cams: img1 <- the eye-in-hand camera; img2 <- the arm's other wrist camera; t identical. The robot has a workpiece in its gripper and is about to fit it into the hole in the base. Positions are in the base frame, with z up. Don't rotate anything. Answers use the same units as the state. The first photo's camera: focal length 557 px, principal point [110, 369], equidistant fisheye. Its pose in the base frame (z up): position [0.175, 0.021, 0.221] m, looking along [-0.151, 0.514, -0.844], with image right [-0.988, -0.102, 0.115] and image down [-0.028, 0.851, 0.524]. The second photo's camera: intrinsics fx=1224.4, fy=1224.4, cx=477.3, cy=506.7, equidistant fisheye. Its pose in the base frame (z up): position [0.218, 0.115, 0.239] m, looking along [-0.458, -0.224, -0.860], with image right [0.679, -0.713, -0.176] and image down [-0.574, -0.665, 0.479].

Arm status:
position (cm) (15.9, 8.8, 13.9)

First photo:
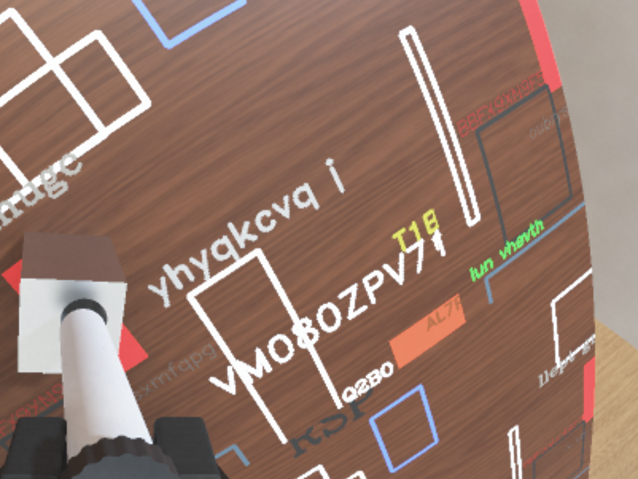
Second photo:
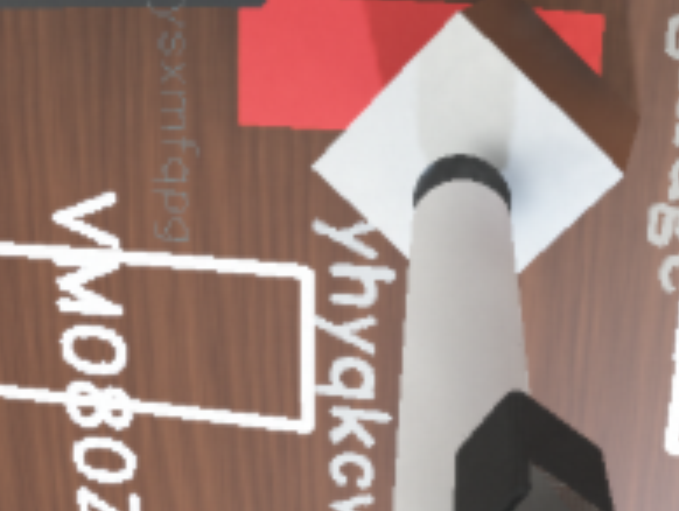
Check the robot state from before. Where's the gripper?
(15.9, 8.8, 13.9)
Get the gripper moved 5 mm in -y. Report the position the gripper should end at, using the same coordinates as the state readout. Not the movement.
(15.9, 8.3, 13.9)
